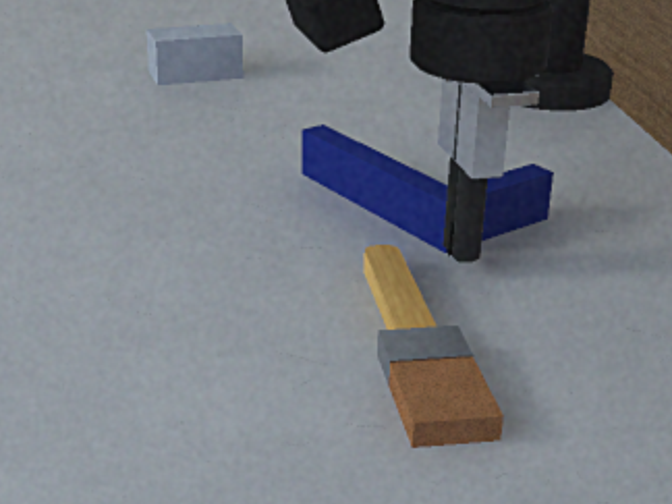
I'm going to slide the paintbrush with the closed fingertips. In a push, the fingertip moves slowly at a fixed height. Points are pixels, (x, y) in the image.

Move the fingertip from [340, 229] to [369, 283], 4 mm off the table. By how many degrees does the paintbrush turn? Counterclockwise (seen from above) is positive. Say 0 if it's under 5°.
0
